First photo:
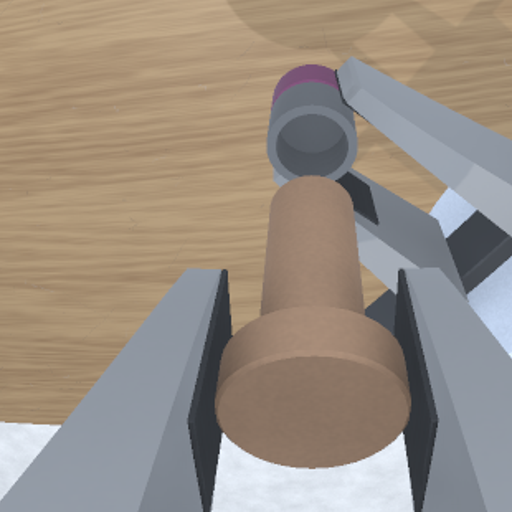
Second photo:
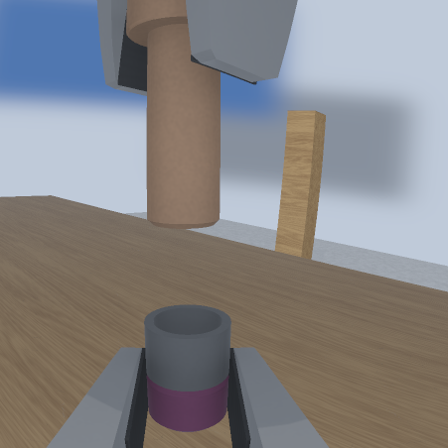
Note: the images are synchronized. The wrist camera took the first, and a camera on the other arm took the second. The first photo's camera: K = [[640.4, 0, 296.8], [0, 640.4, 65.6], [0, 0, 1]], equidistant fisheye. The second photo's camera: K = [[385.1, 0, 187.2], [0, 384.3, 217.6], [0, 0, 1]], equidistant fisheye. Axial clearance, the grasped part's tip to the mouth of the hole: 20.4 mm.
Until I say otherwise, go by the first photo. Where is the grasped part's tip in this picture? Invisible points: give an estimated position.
(311, 208)

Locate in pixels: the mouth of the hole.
(312, 147)

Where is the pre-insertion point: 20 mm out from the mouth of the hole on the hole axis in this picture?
(312, 201)

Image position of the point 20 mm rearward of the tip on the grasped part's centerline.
(312, 283)

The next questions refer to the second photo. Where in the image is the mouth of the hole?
(187, 320)

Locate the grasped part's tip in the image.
(183, 223)

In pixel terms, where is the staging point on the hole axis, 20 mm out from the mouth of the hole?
(187, 224)

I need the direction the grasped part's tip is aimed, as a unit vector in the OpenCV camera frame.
[0.00, 0.99, 0.15]

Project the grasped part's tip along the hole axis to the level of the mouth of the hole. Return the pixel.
(183, 321)

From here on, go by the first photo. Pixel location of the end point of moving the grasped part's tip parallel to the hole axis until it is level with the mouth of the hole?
(311, 151)

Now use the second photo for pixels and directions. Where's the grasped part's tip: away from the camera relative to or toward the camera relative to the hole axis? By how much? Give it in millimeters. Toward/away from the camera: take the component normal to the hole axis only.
0.6 mm toward

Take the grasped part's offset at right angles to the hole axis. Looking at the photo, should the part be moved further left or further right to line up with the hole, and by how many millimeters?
Further right, 0.8 mm

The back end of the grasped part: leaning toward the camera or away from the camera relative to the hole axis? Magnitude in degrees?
0°

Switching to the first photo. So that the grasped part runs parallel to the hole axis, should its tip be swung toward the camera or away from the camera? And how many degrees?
0°
